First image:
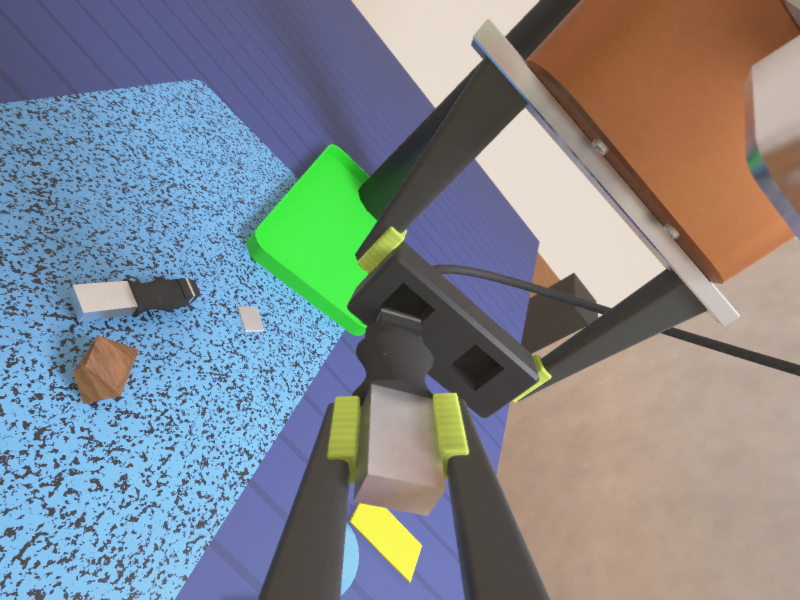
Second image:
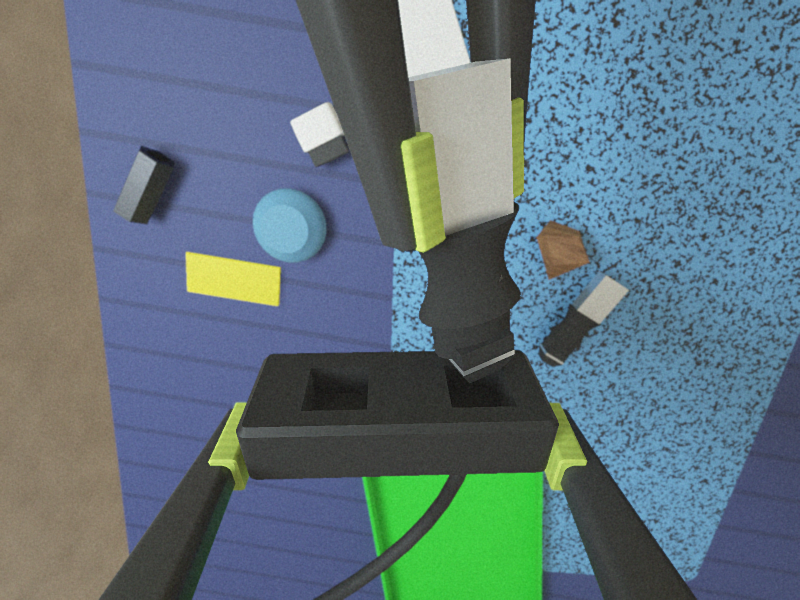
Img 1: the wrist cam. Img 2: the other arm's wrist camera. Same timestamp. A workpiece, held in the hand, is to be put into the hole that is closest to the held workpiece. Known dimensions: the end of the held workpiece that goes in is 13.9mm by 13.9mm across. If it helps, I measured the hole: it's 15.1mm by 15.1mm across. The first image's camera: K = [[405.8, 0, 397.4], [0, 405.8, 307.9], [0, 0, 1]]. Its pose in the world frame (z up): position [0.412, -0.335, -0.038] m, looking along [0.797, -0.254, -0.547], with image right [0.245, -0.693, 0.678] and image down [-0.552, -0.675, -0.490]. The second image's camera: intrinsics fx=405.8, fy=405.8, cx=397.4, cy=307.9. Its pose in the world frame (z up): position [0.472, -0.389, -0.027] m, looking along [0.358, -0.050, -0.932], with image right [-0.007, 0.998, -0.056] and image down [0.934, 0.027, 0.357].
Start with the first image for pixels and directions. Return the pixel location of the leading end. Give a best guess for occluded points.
(394, 320)
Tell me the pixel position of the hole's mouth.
(405, 310)
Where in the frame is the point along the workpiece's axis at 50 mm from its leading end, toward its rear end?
(397, 433)
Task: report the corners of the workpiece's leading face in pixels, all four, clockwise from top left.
(386, 307), (409, 314), (401, 333), (378, 327)
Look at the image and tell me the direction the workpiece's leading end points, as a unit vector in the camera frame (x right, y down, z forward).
[-0.02, -0.54, 0.84]
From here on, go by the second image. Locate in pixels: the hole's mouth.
(478, 384)
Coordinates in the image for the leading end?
(475, 366)
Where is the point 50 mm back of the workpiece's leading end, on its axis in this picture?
(457, 170)
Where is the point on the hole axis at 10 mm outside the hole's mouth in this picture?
(482, 352)
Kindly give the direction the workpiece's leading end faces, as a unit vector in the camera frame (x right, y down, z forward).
[0.17, 0.83, 0.53]
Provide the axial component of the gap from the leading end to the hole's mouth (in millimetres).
1.1 mm
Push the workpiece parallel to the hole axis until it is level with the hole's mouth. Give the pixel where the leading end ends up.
(475, 370)
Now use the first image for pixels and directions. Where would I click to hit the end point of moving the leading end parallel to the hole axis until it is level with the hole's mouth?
(394, 319)
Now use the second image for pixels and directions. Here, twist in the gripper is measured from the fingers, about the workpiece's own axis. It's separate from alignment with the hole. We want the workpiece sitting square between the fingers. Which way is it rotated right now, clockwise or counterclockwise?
Right now it's rotated clockwise, by 21°.
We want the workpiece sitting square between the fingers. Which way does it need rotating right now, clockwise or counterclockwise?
It needs rotating counterclockwise, by 21°.
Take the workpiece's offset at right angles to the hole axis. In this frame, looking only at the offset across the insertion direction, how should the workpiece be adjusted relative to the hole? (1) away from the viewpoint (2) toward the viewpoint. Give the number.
2
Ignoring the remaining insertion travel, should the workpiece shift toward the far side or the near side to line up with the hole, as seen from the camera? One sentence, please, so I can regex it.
It should shift toward the near side.
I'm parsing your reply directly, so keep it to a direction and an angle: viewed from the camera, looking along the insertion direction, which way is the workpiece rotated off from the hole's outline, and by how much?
counterclockwise 21°
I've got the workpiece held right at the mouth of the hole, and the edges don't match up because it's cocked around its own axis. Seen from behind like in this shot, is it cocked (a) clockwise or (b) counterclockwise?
b
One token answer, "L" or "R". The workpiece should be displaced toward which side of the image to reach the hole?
R
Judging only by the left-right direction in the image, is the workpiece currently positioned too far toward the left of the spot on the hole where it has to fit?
Yes
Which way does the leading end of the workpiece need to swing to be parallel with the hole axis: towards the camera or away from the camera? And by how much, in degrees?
towards, 4 degrees
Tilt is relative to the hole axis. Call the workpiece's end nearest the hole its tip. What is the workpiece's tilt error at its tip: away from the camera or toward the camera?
The tip is off by 4° away from the camera.
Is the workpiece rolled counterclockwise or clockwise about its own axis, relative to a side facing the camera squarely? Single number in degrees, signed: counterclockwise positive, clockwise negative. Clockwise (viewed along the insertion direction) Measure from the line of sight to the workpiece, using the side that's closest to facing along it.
28
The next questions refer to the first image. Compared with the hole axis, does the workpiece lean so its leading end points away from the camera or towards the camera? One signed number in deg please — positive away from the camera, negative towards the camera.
-4
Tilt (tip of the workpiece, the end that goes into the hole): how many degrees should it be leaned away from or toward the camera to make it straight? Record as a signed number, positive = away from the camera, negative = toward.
4°
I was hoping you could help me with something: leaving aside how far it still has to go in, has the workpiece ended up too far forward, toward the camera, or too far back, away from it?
back
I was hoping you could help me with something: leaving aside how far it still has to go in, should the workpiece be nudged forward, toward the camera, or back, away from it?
forward
